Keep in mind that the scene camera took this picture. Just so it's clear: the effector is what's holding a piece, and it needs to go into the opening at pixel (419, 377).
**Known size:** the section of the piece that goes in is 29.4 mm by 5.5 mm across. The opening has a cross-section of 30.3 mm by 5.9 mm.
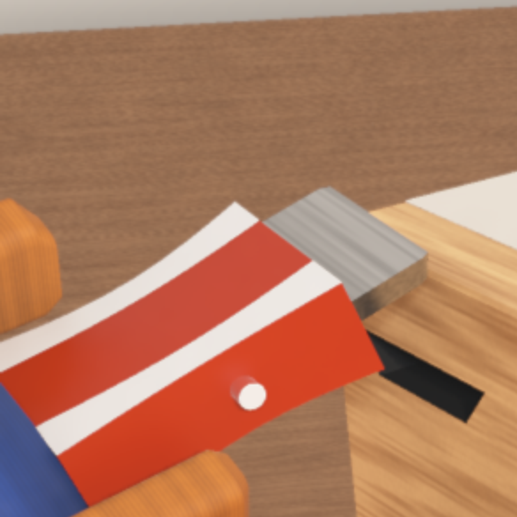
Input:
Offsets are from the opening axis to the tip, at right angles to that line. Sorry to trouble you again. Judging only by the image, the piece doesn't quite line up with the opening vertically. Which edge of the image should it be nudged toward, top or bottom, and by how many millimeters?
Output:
Bottom, 18 mm
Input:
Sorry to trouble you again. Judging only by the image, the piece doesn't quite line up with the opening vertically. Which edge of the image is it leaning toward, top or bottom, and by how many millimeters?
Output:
Top, 18 mm
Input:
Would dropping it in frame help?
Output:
Yes
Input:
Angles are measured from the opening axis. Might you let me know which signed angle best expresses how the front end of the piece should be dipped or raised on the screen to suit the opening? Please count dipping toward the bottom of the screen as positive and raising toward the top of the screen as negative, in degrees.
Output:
+15°
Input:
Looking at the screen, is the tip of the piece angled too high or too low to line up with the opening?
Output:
Too high
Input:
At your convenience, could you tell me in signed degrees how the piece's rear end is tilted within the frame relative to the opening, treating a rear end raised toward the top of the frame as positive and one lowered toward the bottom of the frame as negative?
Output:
-15°
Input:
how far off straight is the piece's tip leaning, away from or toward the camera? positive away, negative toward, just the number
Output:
-15°
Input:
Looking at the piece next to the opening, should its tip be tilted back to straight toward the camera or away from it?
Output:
Its tip should be tilted back away from the camera.
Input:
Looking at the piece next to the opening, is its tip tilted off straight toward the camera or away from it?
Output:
Its tip is tilted off toward the camera.
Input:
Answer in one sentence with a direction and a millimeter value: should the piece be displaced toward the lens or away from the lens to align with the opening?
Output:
It should be displaced 8 mm away from the lens.
